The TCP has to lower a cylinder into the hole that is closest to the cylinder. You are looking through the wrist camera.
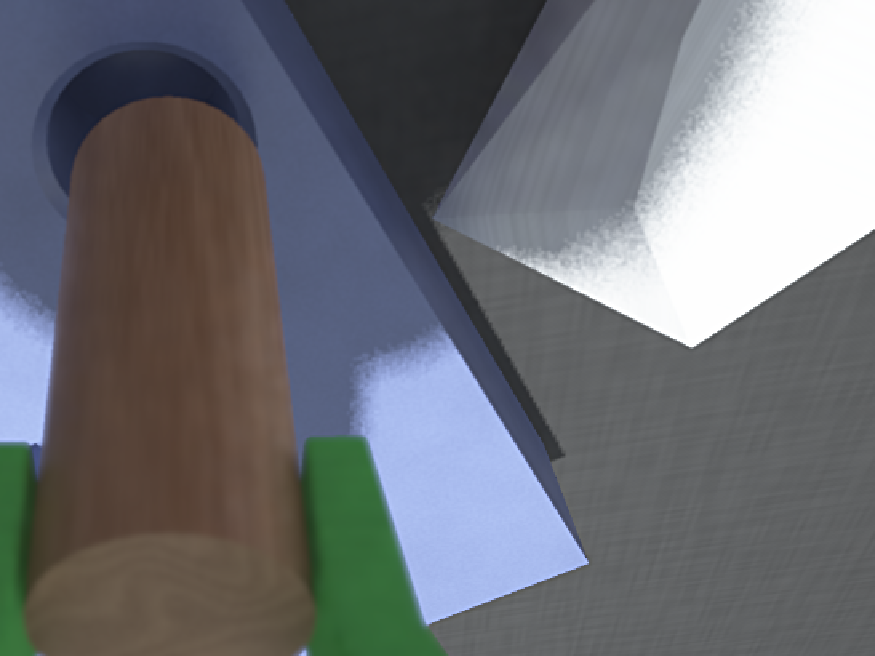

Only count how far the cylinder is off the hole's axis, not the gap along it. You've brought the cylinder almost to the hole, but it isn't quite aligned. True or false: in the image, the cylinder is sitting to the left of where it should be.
False
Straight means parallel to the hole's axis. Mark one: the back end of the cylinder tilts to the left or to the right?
left
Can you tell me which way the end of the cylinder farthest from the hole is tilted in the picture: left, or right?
Left
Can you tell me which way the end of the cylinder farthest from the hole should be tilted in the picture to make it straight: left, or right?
Right
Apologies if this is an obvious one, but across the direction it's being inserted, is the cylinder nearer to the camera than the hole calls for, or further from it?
nearer
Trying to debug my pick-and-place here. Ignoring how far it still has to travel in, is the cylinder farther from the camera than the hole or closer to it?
Closer
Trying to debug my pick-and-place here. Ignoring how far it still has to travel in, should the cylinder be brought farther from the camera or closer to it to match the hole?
Farther
